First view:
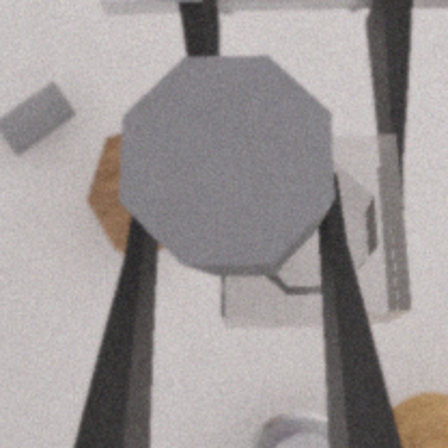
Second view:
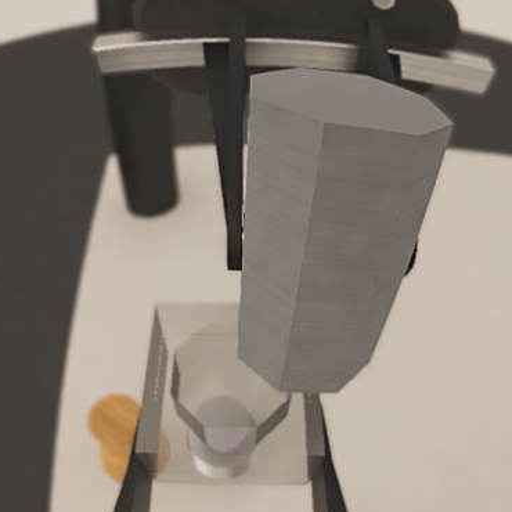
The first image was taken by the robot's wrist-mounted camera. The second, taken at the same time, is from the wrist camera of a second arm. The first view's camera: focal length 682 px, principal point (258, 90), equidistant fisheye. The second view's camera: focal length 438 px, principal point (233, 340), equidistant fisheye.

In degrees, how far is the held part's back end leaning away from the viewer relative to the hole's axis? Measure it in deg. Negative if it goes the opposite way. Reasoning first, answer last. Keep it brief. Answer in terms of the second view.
If it were straight, the held part would be seen about 34° from end-on
It's seen about 43° from end-on
Its back end leans 43 - 34 = 9° away from the viewer, so its leading end points toward the viewer
=> 9

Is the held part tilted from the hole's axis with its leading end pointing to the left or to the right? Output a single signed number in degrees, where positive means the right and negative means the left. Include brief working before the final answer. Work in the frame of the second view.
Leading end at (303, 338)
30 mm back along its center line: (331, 201)
If it were straight, that would be at (327, 218)
The difference has a component of 5.0 px to the right
At about 7.01 px/mm, that's 5.0 / 7.01 = 0.7 mm
Its back end leans asin(0.7 / 30) = 1° that way, so its leading end points to the left
=> -1
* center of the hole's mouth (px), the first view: (313, 223)
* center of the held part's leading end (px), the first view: (244, 208)
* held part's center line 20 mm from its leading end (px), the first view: (238, 191)
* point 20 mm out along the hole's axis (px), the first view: (323, 195)
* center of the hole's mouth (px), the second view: (231, 371)
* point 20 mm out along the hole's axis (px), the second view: (229, 316)
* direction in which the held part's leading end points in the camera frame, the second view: [-0.03, 0.66, 0.75]
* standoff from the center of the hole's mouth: 12.9 mm
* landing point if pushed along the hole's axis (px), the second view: (295, 371)
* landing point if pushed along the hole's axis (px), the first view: (244, 225)

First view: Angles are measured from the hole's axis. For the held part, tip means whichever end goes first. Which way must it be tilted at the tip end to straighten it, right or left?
left

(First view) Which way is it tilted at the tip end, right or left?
right
